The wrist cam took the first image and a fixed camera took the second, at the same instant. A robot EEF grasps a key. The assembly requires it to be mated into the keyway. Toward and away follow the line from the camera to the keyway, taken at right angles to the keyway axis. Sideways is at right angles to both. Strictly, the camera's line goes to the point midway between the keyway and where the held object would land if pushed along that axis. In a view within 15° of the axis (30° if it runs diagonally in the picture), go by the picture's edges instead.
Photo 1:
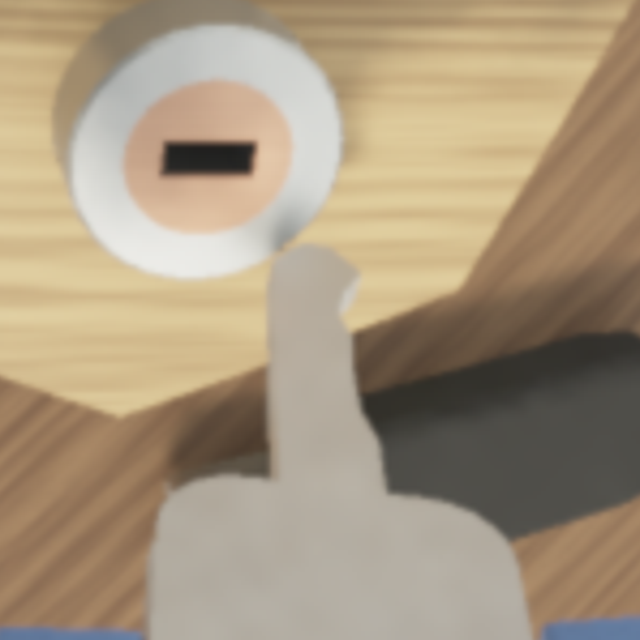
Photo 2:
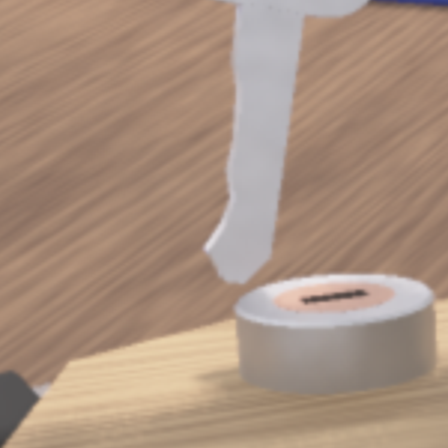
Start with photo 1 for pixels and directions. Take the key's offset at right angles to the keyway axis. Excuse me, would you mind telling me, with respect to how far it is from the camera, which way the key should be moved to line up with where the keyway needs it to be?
Nearer the camera

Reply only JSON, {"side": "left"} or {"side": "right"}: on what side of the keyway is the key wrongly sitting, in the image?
{"side": "right"}

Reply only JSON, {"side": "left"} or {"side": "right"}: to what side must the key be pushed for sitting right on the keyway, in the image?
{"side": "left"}

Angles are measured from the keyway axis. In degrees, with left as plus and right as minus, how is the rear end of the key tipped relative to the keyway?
+15°

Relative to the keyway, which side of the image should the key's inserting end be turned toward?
Left

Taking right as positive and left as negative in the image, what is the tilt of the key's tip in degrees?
15°
